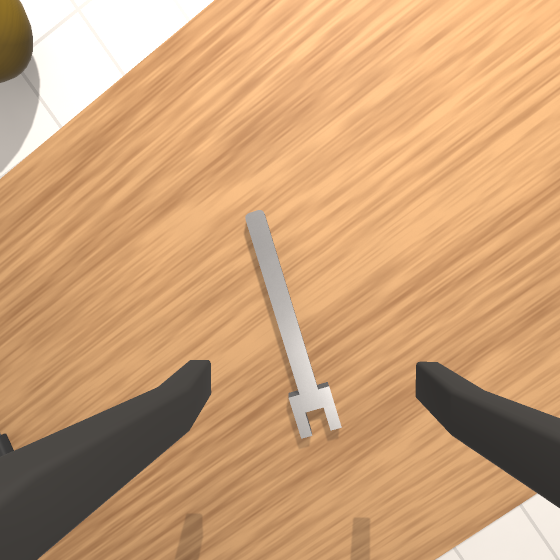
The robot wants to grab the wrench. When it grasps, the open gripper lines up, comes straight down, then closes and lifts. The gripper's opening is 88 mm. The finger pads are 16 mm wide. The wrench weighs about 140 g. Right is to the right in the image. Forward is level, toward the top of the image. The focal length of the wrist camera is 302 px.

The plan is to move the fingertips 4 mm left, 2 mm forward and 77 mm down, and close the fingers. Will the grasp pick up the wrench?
Yes
